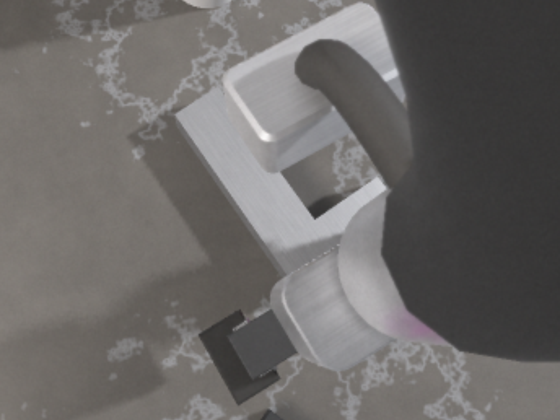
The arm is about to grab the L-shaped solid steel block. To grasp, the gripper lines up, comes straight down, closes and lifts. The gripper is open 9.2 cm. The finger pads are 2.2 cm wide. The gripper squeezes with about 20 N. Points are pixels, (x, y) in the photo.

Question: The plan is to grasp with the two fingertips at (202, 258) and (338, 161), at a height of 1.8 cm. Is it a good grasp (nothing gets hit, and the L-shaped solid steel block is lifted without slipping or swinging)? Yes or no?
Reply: Yes
